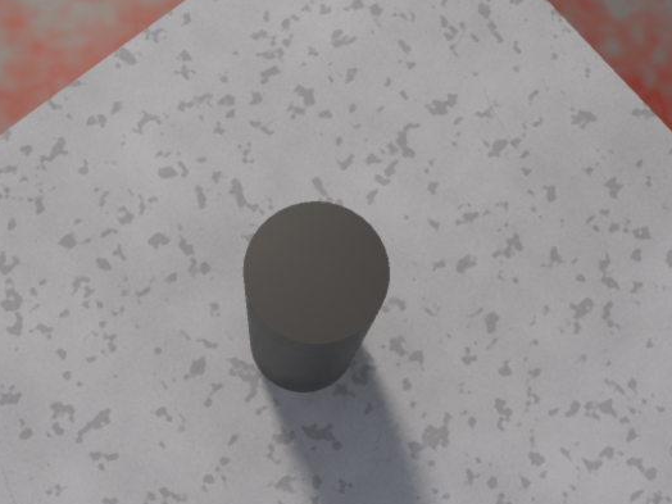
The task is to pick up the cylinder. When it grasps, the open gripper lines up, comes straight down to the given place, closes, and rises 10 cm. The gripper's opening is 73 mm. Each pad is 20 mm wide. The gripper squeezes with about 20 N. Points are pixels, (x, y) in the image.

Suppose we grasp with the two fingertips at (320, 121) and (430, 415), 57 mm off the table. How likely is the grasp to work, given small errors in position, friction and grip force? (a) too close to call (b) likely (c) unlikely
a
